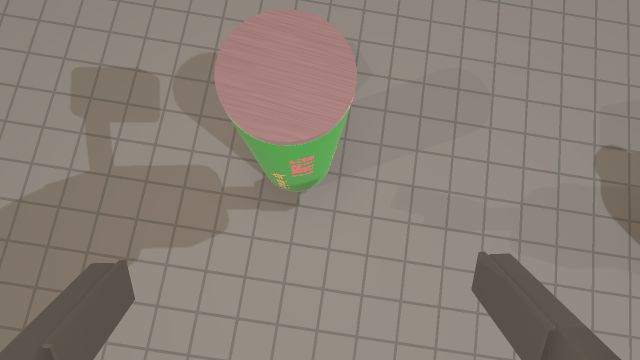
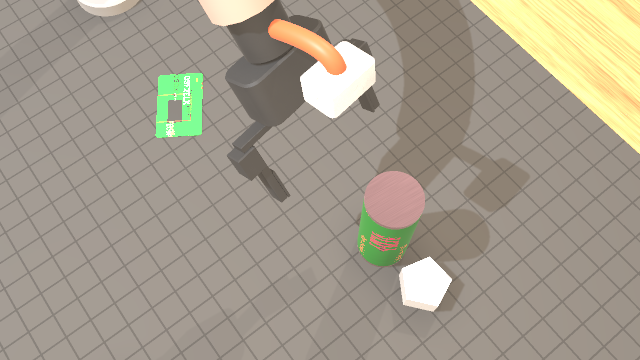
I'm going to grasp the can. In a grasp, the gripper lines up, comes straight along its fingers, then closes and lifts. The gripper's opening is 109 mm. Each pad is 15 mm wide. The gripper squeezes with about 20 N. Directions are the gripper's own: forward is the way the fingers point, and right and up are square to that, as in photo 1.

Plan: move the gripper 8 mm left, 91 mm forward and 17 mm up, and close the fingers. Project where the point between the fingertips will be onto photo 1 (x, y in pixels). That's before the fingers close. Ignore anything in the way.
(291, 149)

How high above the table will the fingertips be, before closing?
69 mm

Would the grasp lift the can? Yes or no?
Yes

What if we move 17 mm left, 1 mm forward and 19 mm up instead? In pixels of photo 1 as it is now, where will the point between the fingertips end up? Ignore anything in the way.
(249, 222)

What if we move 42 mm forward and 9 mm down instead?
(306, 234)
